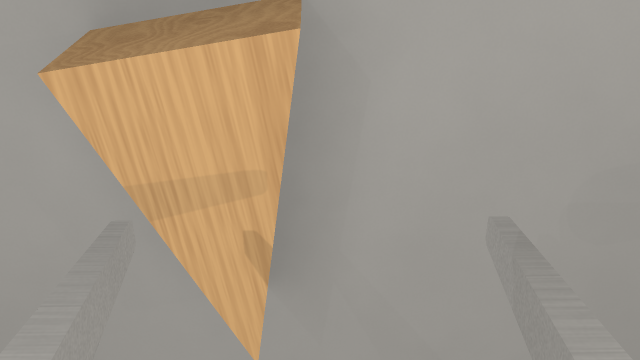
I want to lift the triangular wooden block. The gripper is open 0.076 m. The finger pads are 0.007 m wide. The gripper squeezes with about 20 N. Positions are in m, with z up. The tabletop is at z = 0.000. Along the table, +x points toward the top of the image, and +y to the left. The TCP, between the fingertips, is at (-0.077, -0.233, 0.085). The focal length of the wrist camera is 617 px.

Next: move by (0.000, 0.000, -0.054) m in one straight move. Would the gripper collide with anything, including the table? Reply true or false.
true

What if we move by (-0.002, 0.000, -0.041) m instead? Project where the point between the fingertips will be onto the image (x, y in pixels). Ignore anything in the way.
(310, 154)

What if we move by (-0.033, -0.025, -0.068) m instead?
(383, 202)

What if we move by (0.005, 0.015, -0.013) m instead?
(244, 182)

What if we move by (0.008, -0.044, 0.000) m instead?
(517, 196)

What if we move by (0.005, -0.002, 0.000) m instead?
(320, 211)

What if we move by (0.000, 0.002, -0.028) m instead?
(304, 170)
